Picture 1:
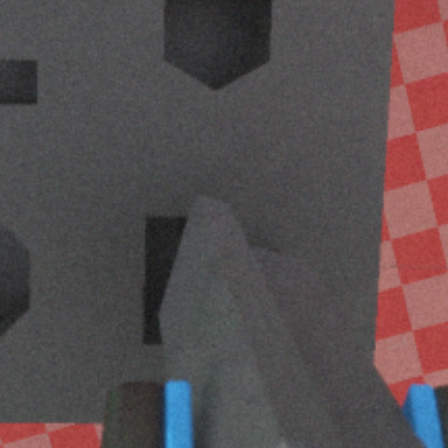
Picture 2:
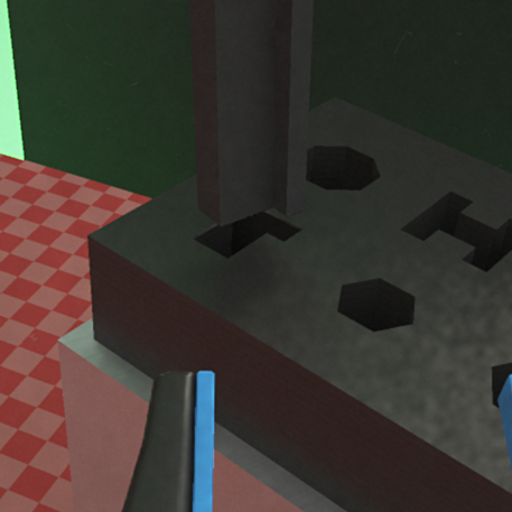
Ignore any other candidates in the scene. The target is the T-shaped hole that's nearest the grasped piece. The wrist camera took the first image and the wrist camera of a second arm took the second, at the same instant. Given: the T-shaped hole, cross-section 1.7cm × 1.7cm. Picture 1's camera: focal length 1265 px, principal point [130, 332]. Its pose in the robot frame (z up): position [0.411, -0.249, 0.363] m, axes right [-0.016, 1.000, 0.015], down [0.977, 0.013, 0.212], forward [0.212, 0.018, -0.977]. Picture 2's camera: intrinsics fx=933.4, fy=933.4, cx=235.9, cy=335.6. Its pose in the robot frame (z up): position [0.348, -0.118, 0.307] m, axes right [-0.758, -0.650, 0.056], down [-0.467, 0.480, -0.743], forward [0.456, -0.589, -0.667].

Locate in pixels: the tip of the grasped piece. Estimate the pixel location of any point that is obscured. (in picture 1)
[237, 270]

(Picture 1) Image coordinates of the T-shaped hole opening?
[209, 282]

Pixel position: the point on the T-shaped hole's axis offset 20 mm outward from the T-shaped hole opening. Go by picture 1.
[223, 313]

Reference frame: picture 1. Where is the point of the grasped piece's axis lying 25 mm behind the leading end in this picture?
[261, 329]

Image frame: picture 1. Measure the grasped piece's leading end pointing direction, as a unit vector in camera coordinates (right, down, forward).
[-0.02, -0.29, 0.96]

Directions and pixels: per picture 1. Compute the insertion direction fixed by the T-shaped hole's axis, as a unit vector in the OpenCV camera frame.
[-0.01, -0.21, 0.98]

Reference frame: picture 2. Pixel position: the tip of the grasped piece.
[244, 207]

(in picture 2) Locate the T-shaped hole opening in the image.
[239, 229]

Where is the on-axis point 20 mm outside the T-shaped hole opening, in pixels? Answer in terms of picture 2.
[246, 138]

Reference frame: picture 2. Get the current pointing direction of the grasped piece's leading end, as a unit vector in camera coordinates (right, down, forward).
[0.01, 0.78, 0.63]

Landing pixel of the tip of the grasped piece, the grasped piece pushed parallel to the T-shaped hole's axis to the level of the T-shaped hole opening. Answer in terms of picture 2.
[242, 241]

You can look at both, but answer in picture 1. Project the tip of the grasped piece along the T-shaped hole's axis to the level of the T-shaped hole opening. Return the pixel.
[231, 260]

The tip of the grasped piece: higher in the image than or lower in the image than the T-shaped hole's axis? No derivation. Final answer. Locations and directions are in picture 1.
Higher

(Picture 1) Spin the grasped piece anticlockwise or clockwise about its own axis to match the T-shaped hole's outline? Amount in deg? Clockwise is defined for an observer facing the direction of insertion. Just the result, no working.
Anticlockwise, 15°

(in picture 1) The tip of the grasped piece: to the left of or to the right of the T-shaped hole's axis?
Right

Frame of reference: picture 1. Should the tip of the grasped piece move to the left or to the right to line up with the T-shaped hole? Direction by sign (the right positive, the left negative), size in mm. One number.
-2.8

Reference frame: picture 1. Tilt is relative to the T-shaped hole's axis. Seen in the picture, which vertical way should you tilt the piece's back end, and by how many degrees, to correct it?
Up, 5°

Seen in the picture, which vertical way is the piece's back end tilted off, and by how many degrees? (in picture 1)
Down, 5°

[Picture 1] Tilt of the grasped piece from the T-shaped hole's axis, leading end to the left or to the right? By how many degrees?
0°

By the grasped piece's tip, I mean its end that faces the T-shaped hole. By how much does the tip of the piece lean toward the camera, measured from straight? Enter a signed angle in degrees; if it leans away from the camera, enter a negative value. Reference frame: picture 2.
3°
